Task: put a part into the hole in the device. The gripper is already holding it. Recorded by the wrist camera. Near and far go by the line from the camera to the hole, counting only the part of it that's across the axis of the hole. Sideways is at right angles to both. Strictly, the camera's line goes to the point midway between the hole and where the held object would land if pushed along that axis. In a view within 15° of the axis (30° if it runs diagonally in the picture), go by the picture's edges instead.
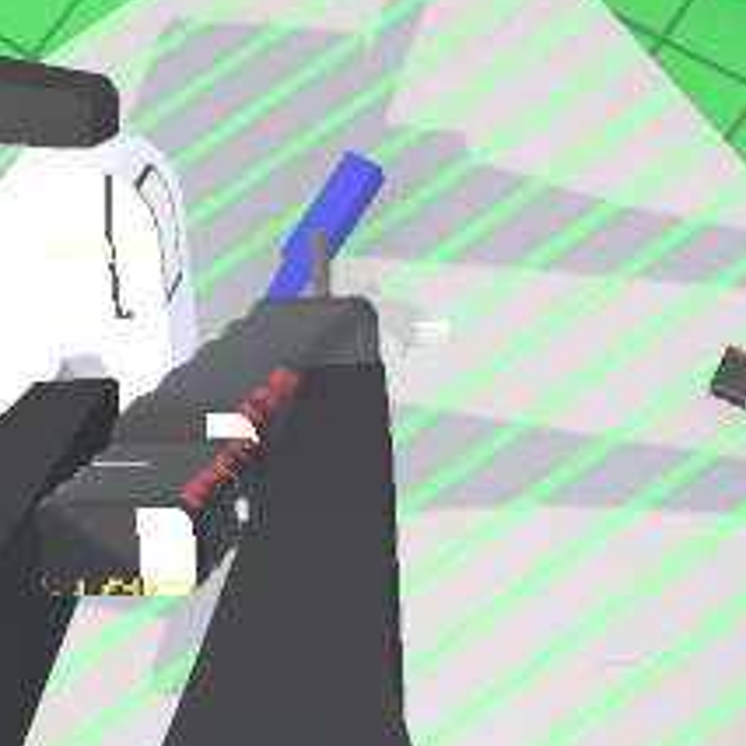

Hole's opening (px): (84, 383)
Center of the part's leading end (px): (362, 307)
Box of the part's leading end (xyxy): [332, 280, 391, 334]
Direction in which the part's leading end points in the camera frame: [0.22, -0.13, 0.97]
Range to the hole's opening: 19.0 cm
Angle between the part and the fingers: 10°
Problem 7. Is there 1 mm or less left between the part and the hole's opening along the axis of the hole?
No
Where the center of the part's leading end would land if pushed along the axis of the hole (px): (367, 285)
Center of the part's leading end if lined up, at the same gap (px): (70, 407)
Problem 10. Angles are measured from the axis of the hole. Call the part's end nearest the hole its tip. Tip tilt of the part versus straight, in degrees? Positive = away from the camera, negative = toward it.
+3°
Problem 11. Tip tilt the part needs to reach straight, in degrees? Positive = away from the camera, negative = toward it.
-3°
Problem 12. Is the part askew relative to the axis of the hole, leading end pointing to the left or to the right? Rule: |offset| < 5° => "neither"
Right
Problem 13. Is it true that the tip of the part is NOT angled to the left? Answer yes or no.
yes
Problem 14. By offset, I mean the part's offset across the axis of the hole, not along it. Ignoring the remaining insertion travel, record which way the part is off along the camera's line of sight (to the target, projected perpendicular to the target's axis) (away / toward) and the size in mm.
Toward, 17.2 mm
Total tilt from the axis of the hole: 10°
